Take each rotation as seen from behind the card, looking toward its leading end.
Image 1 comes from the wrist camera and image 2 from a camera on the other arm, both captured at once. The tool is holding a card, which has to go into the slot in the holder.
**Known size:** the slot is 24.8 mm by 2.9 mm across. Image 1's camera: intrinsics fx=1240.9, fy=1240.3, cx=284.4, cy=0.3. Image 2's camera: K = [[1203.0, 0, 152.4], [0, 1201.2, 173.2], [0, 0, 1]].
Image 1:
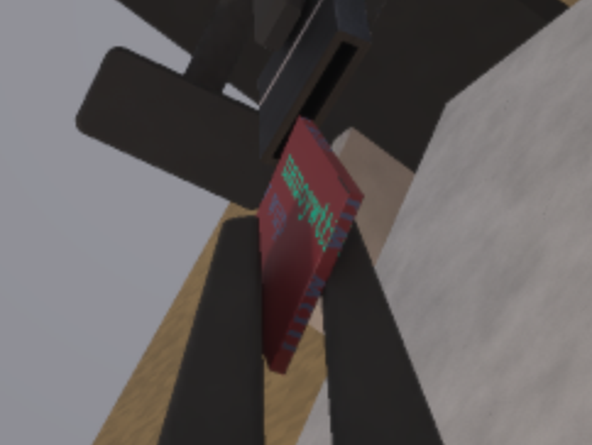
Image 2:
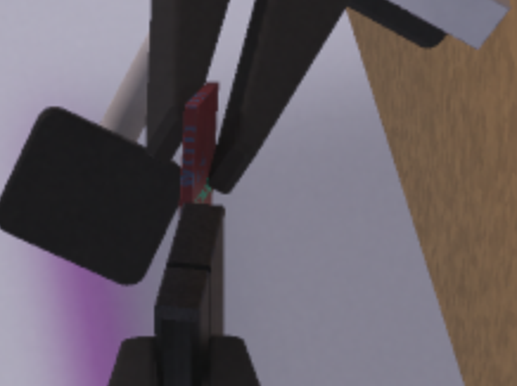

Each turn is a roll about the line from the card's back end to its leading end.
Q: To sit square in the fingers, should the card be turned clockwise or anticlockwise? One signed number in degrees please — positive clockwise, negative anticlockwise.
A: -26

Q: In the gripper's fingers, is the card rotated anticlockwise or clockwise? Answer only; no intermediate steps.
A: clockwise

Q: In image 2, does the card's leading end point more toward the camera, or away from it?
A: toward
